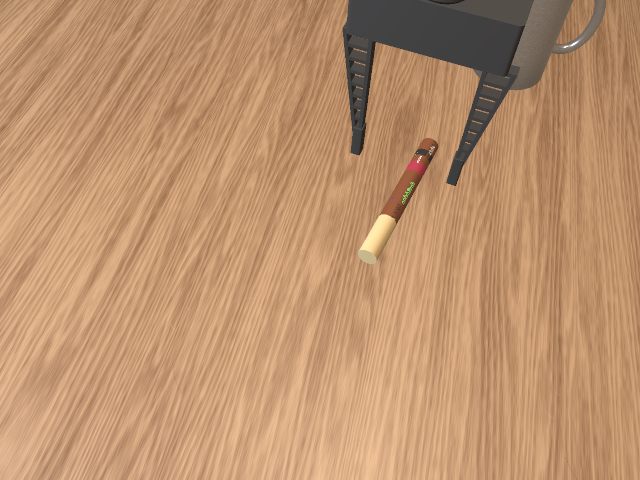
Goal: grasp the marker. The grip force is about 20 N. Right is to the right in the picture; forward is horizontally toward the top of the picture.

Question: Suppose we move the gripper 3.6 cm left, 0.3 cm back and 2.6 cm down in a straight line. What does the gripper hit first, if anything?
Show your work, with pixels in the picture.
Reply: Path of the gripper's tip: (403, 165) to (357, 187)
Height above the table: 3.4 cm to 0.9 cm
After 3.7 cm, a finger hits the marker at (408, 194).
Answer: The marker
